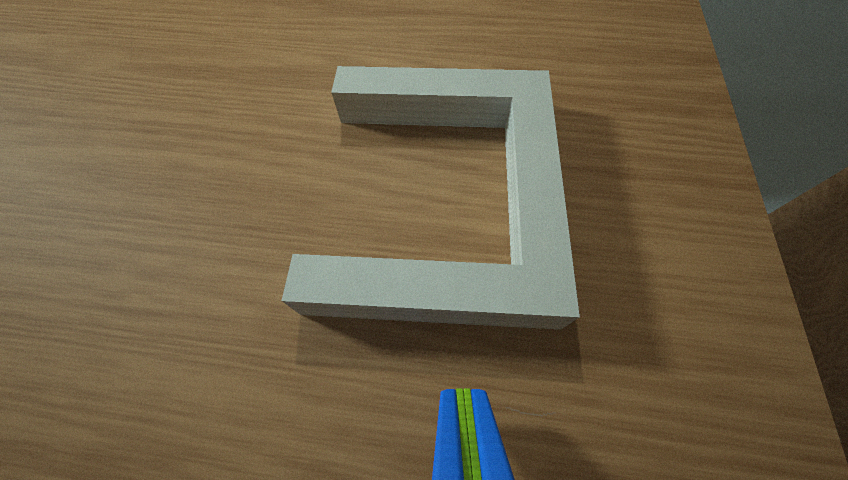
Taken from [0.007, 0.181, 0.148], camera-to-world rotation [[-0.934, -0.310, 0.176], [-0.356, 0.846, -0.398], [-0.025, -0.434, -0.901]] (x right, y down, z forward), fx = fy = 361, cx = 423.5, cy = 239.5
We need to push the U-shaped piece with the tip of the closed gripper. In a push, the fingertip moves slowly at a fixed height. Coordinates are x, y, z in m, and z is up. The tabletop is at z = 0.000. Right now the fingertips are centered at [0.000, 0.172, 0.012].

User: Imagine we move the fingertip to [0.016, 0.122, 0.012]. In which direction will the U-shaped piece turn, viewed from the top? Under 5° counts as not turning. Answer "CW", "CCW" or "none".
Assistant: none

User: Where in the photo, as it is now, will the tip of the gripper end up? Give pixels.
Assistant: [463, 255]

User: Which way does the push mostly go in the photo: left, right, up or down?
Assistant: up
